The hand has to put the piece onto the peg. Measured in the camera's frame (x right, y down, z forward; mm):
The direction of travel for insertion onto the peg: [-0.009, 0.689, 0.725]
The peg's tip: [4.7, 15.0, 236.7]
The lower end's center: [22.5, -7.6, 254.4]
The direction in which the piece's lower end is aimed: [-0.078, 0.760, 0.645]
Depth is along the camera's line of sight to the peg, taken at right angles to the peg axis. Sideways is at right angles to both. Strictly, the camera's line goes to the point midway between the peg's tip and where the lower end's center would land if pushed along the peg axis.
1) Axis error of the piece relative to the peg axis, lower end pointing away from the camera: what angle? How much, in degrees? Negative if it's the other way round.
-6
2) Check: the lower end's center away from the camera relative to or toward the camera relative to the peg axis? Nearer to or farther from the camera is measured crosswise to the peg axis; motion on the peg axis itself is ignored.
Away
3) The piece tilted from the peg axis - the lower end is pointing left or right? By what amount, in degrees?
Left, 3°
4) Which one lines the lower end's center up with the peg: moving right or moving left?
Left
